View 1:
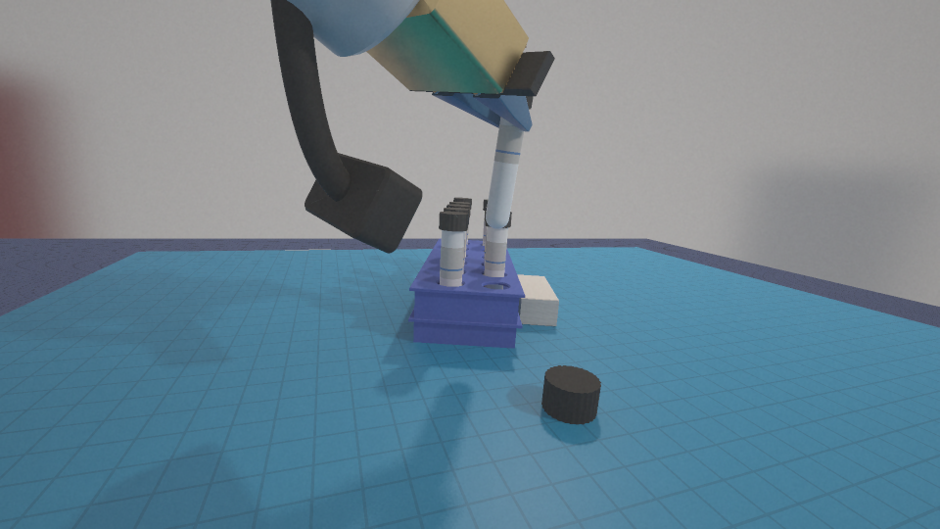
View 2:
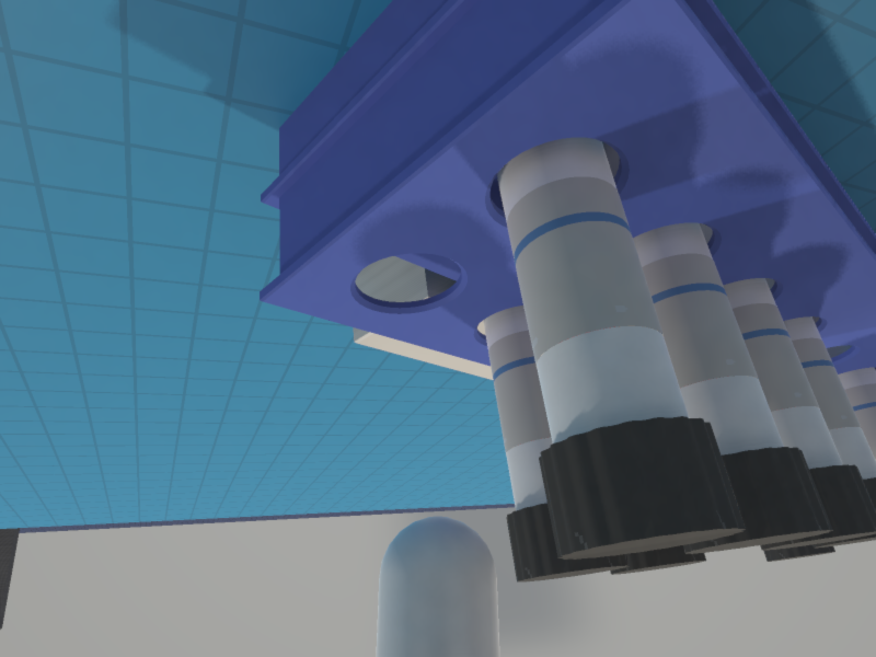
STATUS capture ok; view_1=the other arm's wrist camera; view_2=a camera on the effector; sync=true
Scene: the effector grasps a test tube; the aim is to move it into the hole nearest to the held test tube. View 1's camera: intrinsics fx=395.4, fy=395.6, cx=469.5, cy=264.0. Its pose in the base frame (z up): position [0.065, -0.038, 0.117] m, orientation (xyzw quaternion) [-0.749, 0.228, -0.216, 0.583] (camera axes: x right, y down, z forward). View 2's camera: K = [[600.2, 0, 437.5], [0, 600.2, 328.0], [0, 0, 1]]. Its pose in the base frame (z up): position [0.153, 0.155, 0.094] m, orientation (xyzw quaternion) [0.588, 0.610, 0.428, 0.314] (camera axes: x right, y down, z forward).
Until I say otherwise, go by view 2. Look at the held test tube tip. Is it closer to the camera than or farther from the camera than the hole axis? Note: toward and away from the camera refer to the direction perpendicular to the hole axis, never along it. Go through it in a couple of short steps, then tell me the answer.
View 2: leading end at [438, 518], hole at [409, 286]
View 1: leading end at [495, 228], hole at [496, 285]
Let g be the gap along the axis, d the offset away from view 2's camera, and s the offset to the right in view 2
s ≈ 0.3 mm
In view 2 it looks 33.2 mm out along the axis: 0.86 g + 0.5 d = 33.2
In view 1 it looks -3.3 mm across the axis (right is positive): 0.66 d - 0.75 s = -3.3
Solving: g = 41.3 mm, d = -4.7 mm
So: closer
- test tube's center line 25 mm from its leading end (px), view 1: [501, 191]
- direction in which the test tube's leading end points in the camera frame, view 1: [-0.14, 0.94, 0.31]
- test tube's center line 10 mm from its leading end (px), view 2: [438, 594]
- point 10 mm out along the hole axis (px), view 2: [415, 336]
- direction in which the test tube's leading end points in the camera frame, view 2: [0.00, -0.90, 0.44]
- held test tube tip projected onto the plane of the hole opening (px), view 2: [409, 272]
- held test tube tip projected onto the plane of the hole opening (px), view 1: [491, 286]
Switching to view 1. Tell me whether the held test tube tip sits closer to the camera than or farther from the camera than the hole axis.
closer
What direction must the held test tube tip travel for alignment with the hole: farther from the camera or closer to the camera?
farther
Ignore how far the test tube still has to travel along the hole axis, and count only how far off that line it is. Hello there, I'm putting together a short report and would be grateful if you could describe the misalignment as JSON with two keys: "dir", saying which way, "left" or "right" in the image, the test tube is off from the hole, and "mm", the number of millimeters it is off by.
{"dir": "left", "mm": 3.3}
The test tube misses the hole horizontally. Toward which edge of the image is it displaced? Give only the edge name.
left
